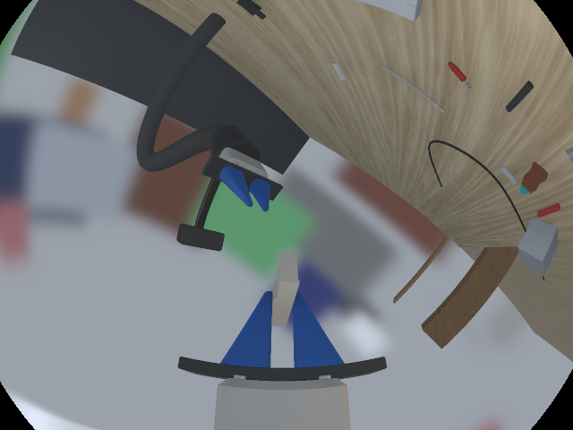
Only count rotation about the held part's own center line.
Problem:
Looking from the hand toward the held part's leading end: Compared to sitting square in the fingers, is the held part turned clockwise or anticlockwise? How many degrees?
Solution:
Clockwise, 9°
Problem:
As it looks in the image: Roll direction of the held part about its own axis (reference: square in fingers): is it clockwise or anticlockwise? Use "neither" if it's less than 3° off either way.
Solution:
Clockwise
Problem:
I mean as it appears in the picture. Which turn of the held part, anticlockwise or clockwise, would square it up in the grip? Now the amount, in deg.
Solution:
Anticlockwise, 9°
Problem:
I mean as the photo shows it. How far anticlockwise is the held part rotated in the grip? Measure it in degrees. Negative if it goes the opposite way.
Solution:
-9
